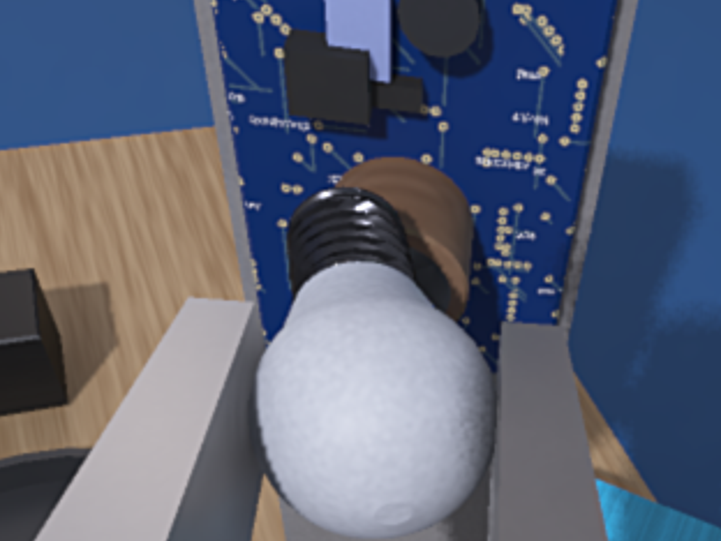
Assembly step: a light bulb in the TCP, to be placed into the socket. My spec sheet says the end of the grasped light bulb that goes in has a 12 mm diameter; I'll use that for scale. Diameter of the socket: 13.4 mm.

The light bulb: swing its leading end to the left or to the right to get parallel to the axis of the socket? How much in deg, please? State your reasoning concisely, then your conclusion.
Leading end at (346, 234)
30 mm back along its center line: (384, 461)
If it were straight, that would be at (299, 465)
The difference has a component of 83.5 px to the right
At about 12.67 px/mm, that's 83.5 / 12.67 = 6.6 mm
Its rear end leans asin(6.6 / 30) = 13° that way, so its leading end points to the left
Answer: Right, 13 deg
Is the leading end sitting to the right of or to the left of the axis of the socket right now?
Left
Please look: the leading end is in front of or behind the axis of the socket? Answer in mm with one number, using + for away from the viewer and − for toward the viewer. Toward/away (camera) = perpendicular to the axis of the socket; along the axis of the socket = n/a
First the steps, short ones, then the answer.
Leading end at (346, 234), socket at (391, 291)
Gap along the axis ≈ 3.8 mm
Pushed straight in, it lands at (350, 211)
Its miss has a component of 68.5 px toward the viewer
Scale that way ≈ 7.32 px/mm
Offset = 68.5 / 7.32 = 9.4 mm
Answer: -9.4
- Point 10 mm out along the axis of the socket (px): (382, 353)
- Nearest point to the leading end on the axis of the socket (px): (387, 313)
